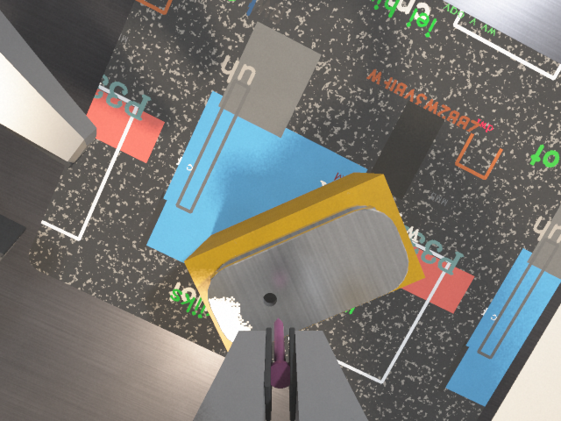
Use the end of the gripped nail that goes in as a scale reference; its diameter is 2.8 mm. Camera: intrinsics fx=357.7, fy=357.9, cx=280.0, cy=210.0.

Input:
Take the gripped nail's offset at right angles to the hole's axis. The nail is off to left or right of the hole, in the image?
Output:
Right
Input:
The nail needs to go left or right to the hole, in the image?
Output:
Left
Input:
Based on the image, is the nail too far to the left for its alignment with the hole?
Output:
No
